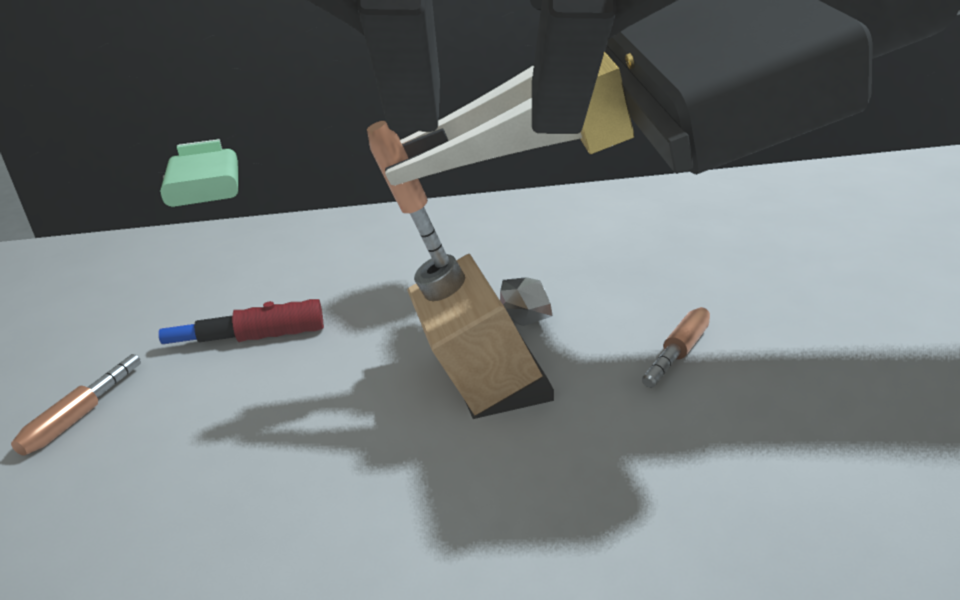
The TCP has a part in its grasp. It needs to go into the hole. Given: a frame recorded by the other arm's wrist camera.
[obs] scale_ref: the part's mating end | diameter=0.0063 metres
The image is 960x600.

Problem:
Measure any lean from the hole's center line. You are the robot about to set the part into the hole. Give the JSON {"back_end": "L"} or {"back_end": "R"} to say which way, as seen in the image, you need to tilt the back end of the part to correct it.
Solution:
{"back_end": "L"}

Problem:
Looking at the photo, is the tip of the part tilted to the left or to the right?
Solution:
To the left.

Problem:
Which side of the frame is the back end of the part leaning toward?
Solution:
Right

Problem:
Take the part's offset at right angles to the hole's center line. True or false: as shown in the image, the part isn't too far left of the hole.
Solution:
True

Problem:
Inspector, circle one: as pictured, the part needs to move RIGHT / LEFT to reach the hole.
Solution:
Left

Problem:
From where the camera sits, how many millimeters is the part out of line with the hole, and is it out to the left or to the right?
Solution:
4.1 mm, to the right

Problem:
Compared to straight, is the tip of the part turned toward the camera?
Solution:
No

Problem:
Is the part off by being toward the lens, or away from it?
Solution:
Toward the lens, 1.5 mm.
